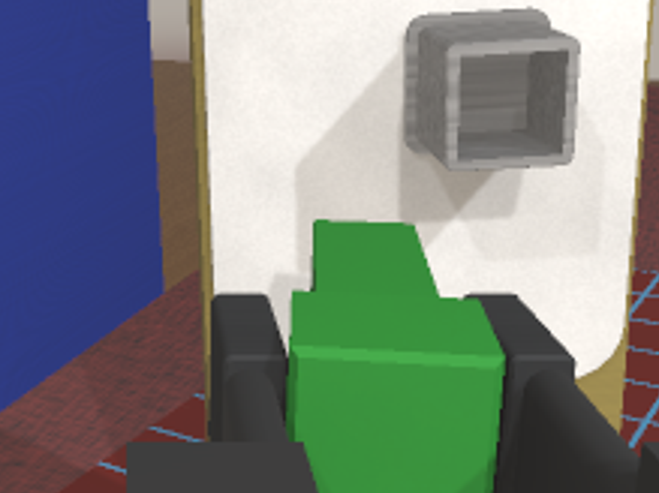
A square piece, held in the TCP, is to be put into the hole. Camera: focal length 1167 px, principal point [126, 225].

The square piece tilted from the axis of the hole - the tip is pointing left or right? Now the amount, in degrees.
Right, 8.8°
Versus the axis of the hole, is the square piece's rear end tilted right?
No
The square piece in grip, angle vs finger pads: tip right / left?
Right
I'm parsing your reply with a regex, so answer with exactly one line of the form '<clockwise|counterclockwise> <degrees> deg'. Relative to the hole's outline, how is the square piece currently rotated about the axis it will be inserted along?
clockwise 3.4 deg
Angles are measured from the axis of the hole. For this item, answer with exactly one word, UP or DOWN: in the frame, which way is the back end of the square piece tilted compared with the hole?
UP
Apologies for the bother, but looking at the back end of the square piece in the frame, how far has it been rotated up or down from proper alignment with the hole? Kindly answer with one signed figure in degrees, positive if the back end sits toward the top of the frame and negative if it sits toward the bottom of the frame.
+3.2°
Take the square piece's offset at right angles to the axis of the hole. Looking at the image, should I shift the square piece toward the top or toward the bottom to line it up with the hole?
Shift it toward the top of the image.
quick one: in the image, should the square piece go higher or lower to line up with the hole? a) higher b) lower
a
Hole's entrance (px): [512, 106]
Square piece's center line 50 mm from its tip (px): [378, 380]
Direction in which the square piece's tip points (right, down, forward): [0.15, -0.25, 0.96]
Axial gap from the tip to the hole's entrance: 0.0040 m
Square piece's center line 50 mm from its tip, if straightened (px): [437, 402]
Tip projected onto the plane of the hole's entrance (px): [356, 260]
